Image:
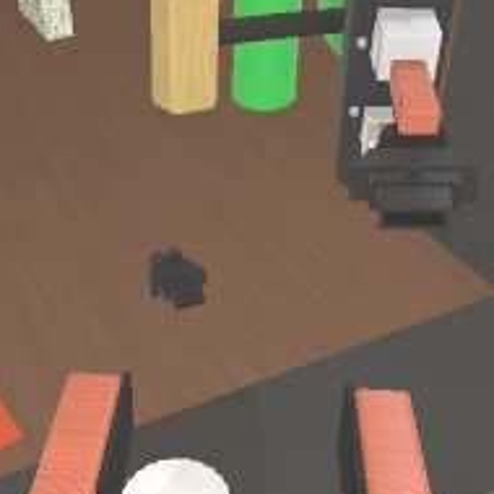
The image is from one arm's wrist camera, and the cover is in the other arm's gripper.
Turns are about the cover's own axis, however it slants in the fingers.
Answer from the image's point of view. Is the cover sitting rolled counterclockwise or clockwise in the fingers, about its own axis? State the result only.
Counterclockwise
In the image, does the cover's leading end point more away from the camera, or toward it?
Toward
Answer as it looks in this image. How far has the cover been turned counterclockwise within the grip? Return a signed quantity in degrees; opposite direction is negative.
4
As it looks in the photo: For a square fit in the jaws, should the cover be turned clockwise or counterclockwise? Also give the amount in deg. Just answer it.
Clockwise, 4°
